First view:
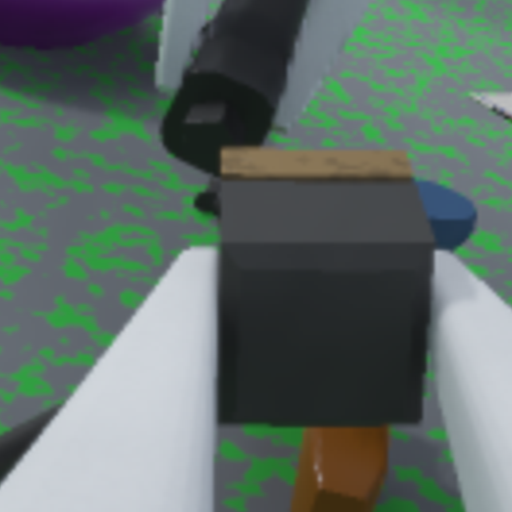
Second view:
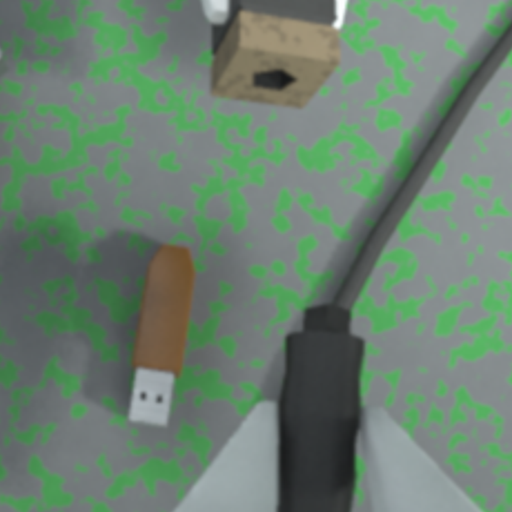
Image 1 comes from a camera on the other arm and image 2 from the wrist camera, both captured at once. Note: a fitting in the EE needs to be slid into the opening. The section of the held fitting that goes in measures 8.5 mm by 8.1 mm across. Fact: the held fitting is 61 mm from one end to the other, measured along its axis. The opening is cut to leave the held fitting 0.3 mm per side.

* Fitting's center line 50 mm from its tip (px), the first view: [258, 22]

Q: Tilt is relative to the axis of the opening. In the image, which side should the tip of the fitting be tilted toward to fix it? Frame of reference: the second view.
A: Left

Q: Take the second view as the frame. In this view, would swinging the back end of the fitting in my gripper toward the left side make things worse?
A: Yes

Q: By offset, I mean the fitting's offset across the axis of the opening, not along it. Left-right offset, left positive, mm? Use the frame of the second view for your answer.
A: -8.8 mm

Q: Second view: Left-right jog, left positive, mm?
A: 8.8 mm
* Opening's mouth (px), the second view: [273, 80]
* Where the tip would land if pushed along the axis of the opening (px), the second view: [319, 100]
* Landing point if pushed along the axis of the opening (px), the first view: [201, 276]
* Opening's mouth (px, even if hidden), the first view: [310, 233]

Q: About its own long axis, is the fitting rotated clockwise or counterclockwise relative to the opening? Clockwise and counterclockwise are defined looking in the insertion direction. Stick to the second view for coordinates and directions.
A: Counterclockwise

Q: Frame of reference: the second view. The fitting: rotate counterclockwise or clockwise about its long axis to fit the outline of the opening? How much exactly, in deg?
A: Clockwise, 23.7°
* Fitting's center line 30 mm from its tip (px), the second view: [314, 473]
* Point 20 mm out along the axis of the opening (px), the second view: [275, 177]
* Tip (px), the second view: [328, 311]
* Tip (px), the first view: [208, 144]
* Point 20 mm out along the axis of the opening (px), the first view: [302, 168]

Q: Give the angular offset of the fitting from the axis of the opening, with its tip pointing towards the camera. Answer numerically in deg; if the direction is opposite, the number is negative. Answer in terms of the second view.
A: -7.6

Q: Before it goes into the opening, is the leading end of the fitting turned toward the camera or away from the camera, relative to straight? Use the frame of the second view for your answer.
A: away
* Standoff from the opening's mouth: 43.0 mm

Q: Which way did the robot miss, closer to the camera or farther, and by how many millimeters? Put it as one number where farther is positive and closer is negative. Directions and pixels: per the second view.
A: +9.4 mm

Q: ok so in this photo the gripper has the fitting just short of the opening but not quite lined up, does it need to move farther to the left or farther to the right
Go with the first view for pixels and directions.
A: farther to the right

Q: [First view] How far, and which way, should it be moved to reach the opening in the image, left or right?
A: 12.0 mm right
